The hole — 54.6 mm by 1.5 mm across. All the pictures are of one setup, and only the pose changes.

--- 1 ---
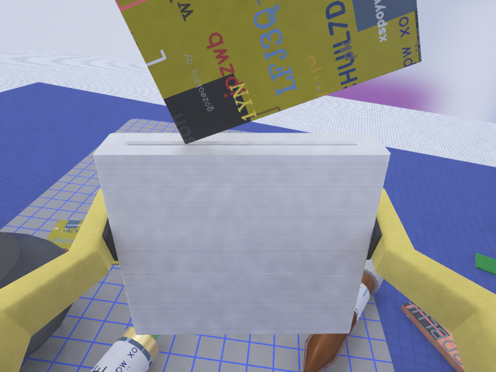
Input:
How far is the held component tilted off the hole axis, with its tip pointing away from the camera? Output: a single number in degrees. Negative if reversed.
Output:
3
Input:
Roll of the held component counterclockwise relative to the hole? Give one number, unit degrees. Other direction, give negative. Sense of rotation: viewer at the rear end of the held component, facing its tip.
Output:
2
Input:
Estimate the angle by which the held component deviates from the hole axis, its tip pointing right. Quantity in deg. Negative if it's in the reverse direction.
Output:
19
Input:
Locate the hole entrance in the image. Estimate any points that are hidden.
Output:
(242, 143)
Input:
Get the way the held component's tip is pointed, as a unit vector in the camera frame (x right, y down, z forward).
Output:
[0.33, 0.80, 0.51]

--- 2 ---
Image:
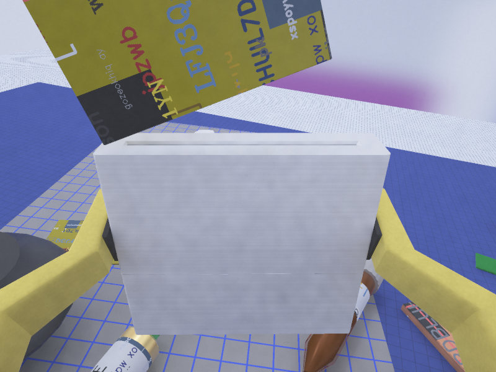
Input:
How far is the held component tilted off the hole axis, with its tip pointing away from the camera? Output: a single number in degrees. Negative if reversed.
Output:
-2
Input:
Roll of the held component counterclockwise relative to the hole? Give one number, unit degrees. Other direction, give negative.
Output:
11
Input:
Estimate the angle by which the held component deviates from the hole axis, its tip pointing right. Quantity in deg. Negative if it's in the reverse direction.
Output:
18
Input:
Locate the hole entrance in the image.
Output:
(242, 143)
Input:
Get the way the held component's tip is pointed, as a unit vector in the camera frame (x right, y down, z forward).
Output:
[0.31, 0.83, 0.47]

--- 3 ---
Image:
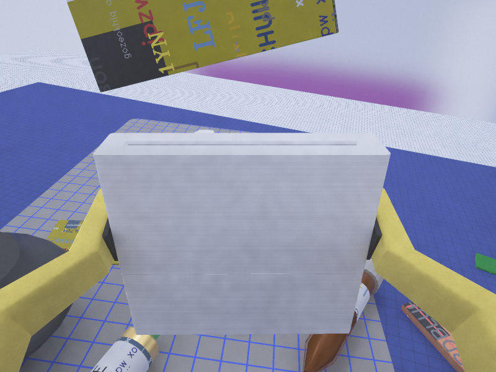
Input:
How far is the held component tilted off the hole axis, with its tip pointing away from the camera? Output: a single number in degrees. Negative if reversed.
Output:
-10
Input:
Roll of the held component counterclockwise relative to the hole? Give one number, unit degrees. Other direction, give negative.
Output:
1
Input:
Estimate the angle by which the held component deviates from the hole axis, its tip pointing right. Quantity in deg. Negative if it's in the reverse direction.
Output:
13
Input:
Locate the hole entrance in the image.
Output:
(242, 143)
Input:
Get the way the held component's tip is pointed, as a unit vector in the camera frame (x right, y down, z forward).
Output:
[0.23, 0.91, 0.35]

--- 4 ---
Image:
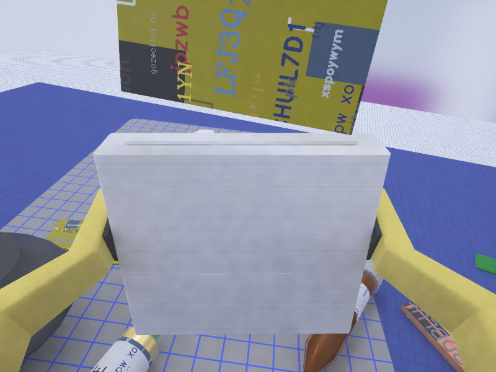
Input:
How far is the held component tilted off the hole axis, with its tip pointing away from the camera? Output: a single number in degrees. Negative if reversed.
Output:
-2
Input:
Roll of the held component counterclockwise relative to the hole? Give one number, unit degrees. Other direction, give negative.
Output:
-16
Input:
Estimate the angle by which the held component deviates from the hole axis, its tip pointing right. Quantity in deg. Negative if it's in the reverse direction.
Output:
-7
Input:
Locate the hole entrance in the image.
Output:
(242, 143)
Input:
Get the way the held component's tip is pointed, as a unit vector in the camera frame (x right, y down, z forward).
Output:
[-0.12, 0.88, 0.47]

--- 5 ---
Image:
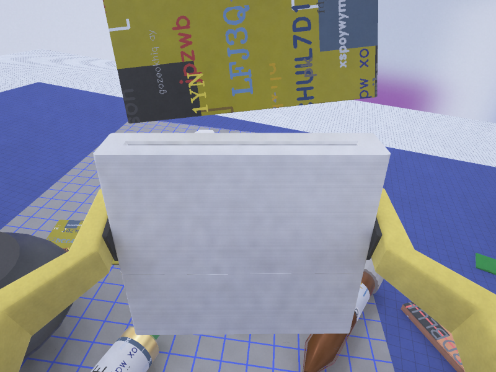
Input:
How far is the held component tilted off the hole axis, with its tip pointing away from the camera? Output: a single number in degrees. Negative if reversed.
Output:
-12
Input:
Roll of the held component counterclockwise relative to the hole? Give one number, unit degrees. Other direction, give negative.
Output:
0
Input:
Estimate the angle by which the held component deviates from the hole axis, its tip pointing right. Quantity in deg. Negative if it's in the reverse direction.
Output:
6
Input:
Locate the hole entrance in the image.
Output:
(242, 143)
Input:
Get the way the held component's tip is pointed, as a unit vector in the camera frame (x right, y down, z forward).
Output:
[0.10, 0.94, 0.32]

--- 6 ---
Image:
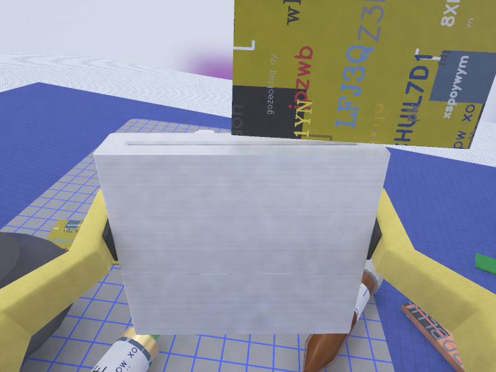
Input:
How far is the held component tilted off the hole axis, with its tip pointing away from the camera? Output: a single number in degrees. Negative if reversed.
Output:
-3
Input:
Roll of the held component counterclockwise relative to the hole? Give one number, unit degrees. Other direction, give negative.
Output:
-4
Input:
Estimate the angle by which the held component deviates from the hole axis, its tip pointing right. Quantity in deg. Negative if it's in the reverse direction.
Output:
-2
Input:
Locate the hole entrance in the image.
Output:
(242, 143)
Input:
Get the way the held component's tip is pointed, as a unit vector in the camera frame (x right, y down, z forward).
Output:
[-0.04, 0.89, 0.46]
